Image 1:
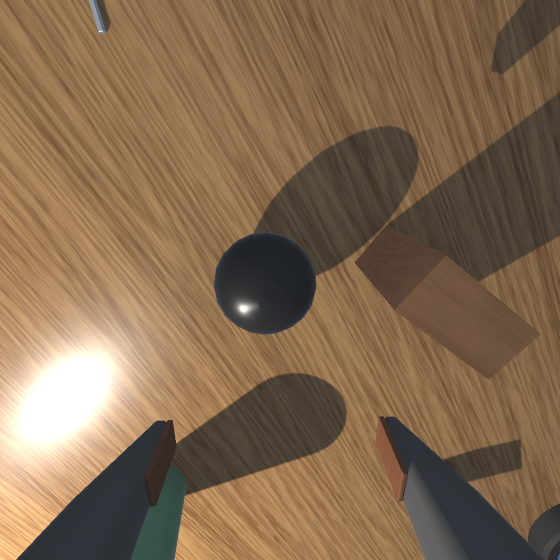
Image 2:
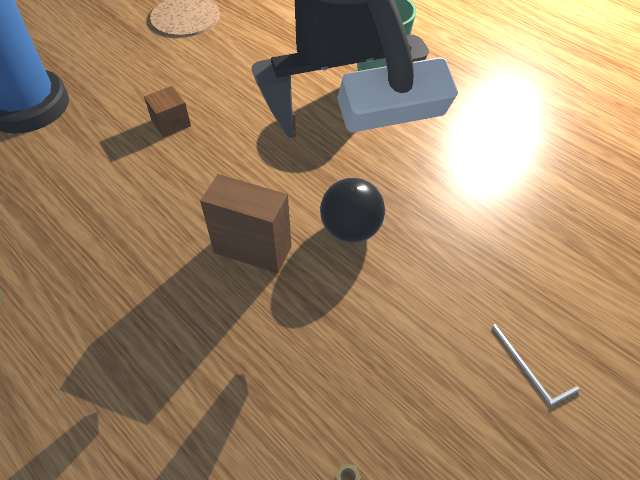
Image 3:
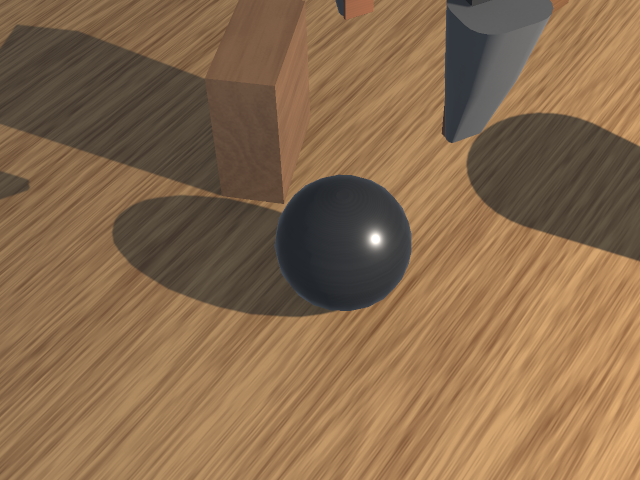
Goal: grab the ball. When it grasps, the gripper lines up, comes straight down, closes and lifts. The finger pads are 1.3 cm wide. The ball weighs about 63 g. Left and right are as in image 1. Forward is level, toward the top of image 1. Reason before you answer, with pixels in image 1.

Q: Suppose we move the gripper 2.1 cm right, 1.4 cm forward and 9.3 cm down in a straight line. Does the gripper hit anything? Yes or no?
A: Path of the gripper's tip: (276, 430) to (308, 299)
Height above the table: 10.9 cm to 1.6 cm
After 6.5 cm, a finger hits the ball at (231, 319).
Answer: Yes
